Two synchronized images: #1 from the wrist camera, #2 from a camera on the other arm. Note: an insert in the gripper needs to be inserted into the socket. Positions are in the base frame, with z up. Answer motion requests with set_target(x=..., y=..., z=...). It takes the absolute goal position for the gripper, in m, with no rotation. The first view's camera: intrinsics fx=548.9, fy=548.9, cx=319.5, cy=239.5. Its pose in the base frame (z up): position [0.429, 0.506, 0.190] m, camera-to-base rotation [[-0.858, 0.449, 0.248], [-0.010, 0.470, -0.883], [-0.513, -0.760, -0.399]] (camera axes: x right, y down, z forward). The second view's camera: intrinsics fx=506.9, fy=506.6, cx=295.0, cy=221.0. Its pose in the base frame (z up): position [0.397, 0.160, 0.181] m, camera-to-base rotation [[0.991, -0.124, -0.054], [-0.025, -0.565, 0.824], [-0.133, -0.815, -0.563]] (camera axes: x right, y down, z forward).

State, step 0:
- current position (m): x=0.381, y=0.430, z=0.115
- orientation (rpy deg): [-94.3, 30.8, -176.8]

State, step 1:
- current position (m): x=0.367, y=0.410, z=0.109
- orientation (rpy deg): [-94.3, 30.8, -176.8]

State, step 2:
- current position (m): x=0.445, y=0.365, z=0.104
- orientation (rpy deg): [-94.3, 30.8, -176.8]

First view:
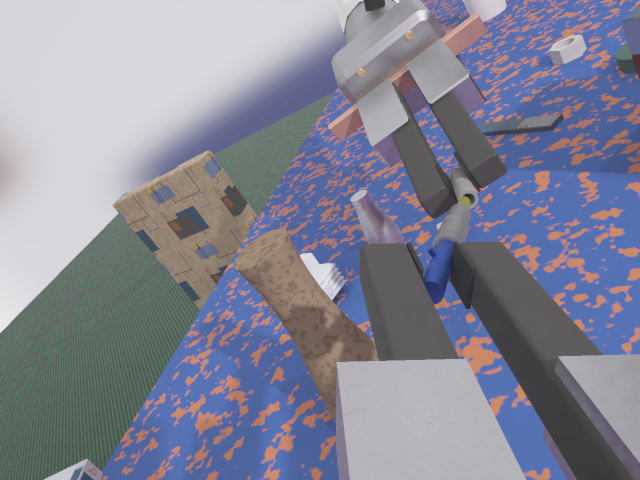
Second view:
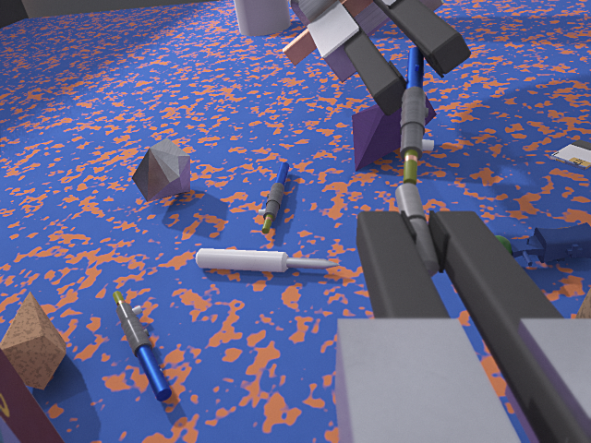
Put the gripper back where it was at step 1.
set_target(x=0.367, y=0.410, z=0.109)
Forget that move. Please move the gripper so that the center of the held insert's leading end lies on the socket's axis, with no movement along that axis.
set_target(x=0.443, y=0.365, z=0.103)
